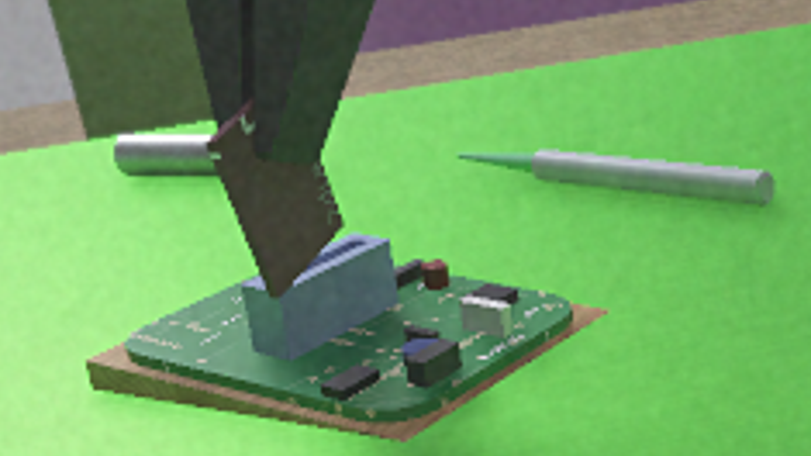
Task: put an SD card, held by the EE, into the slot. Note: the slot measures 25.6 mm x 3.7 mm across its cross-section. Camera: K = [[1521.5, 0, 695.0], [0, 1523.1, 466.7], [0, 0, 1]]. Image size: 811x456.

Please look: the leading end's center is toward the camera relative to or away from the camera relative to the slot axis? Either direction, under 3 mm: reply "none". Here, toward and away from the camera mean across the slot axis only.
Toward
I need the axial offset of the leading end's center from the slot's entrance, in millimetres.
4.5
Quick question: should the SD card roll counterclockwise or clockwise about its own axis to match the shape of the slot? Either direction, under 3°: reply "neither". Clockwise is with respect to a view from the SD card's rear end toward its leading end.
Clockwise
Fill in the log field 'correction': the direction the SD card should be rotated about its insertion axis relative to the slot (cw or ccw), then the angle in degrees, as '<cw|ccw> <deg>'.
cw 9
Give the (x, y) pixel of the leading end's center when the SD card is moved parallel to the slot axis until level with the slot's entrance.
[312, 283]
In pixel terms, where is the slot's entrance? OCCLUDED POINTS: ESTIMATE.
[317, 261]
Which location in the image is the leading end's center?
[308, 261]
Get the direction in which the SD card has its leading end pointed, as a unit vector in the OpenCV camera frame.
[0.16, 0.74, 0.65]
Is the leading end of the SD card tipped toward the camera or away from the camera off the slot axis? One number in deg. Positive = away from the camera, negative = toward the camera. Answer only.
11
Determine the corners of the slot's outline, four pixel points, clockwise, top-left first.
[263, 281], [354, 239], [369, 241], [278, 284]
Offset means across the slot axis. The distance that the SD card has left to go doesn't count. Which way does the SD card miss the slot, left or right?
left
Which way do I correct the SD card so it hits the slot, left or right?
right
